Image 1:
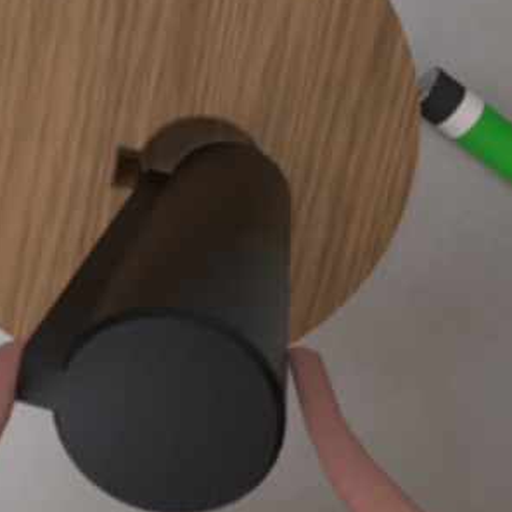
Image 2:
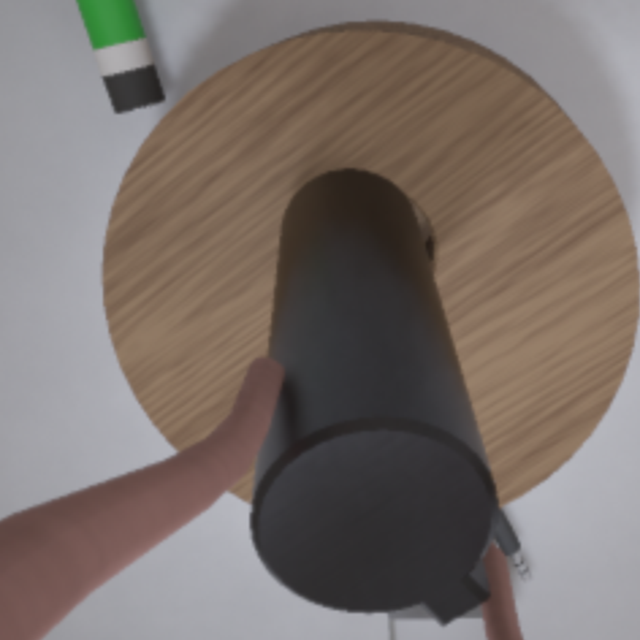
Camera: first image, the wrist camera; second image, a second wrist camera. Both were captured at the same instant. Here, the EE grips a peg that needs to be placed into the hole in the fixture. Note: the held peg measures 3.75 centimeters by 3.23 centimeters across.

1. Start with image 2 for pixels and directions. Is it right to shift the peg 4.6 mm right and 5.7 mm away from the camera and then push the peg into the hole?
Not yet. Tilt the peg's rear end 9 degrees left and 2 degrees toward the camera, pivoting on its tip. Then make that move, and guide it straight in.
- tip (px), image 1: [227, 202]
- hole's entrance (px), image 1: [200, 183]
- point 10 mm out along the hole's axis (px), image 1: [202, 192]
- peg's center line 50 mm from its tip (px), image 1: [206, 275]
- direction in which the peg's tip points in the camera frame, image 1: [0.14, -0.27, 0.95]
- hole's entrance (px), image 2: [363, 252]
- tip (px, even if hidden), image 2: [349, 233]
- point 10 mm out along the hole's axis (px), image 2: [360, 265]
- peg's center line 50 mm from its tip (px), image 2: [359, 334]
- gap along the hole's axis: 6.4 mm
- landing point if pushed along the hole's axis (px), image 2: [352, 225]
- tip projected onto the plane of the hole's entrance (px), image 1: [225, 195]
